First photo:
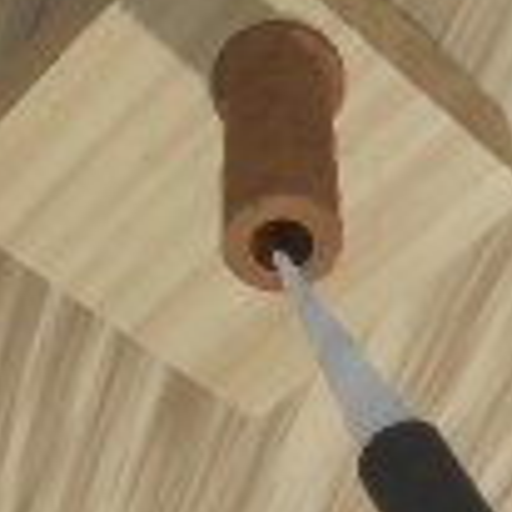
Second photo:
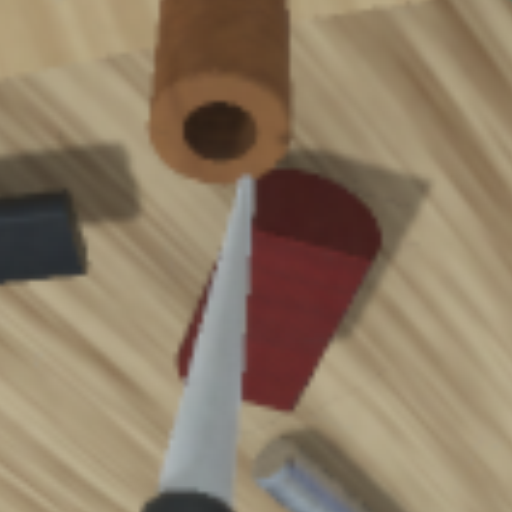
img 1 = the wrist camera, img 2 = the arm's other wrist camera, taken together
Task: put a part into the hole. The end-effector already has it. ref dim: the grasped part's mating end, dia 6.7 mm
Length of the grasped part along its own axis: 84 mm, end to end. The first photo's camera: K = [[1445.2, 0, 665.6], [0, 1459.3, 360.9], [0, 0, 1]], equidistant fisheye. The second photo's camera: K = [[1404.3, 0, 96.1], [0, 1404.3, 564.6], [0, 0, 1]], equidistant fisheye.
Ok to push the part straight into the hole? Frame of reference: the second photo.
No. Tilt the part's tail end 7 degrees right and 16 degrees to the near side, pivoting on its tip. Shift the part 2.7 mm left and 1.2 mm to the near side. Then push it straight in.
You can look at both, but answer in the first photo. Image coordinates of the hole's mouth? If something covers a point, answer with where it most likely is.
(281, 245)
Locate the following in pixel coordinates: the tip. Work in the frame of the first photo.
(279, 256)
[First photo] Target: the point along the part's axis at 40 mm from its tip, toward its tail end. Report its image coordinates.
(425, 498)
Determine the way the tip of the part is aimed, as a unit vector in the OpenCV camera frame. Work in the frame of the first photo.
[-0.51, -0.58, 0.64]
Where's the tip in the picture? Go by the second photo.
(247, 180)
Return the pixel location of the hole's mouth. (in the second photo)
(220, 132)
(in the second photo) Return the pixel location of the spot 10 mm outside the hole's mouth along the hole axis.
(217, 197)
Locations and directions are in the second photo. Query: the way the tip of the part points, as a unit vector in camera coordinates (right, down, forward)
[0.18, -0.93, 0.31]
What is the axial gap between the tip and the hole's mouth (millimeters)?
5.9 mm
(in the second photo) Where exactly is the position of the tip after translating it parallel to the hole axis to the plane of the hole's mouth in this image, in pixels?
(247, 143)
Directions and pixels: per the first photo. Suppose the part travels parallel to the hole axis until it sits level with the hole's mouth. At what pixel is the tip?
(278, 224)
